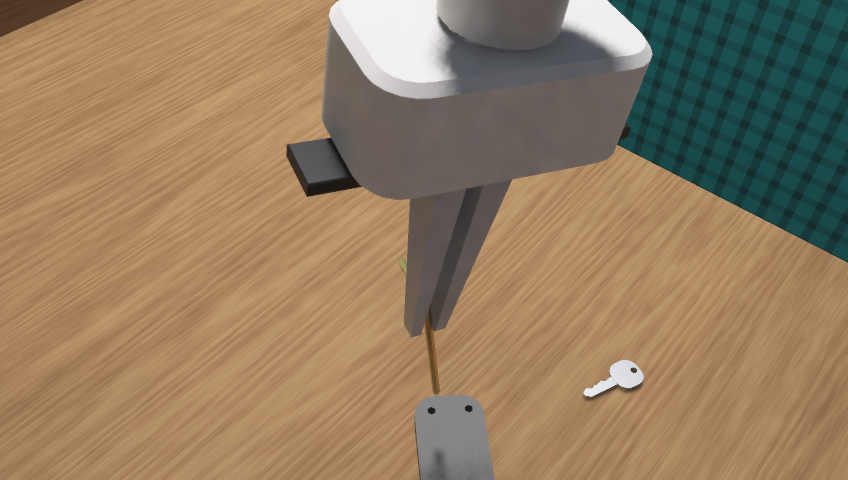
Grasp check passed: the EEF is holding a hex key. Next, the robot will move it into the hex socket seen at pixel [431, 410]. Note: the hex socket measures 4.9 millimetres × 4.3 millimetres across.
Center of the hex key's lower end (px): (436, 391)
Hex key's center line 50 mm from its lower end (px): (429, 336)
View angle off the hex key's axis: 31 degrees
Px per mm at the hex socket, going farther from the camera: 1.6
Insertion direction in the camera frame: [-0.04, 0.68, 0.73]
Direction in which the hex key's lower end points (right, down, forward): [0.07, 0.66, 0.75]
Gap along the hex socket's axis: 36.5 mm
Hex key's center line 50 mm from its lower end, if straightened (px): (441, 333)
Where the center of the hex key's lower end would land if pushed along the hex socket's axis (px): (432, 428)

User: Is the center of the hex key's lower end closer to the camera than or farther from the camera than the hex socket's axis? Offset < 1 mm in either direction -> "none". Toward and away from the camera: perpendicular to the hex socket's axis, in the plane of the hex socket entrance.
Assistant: Closer

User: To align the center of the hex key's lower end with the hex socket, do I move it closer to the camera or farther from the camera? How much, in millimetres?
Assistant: Farther, 11.0 mm

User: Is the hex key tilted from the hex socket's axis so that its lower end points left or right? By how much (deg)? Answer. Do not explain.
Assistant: Right, 6 degrees

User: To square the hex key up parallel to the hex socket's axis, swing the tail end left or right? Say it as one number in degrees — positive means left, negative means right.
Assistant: -6

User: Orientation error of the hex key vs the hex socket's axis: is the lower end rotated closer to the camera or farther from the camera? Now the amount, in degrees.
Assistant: Farther, 2 degrees

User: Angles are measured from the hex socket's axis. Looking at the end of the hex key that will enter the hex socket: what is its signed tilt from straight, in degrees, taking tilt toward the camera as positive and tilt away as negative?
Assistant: -2°

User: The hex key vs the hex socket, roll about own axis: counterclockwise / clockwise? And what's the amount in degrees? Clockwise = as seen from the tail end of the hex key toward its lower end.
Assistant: Unclear from this view: probably between 2 degrees clockwise and 36 degrees counterclockwise. I'd look again from closer, or from another side.
